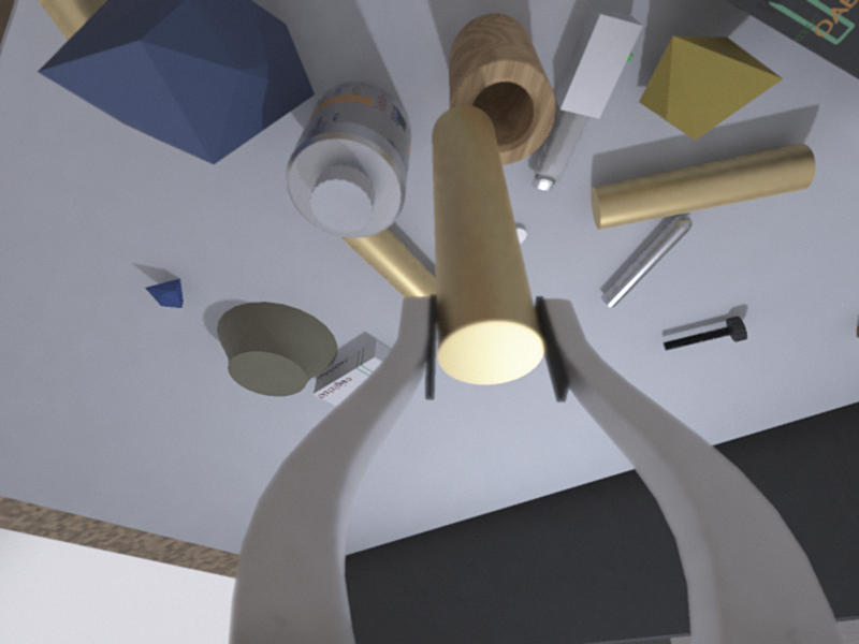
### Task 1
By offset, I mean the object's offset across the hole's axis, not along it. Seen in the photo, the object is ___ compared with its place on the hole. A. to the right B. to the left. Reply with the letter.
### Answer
B

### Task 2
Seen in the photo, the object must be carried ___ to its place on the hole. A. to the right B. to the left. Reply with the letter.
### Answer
A

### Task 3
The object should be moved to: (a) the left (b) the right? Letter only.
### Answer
b

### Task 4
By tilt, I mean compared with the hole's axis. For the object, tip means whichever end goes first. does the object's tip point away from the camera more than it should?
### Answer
no

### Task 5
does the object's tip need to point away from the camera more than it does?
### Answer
yes

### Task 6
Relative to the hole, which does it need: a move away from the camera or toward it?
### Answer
toward

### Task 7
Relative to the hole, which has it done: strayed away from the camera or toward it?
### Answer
away
